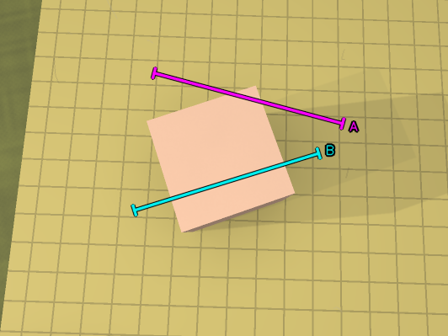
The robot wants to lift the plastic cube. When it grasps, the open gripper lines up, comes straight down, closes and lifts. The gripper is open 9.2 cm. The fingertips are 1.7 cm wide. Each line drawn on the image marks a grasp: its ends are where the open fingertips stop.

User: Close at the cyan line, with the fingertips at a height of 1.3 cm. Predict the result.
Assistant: It's held firmly, and lifts cleanly.
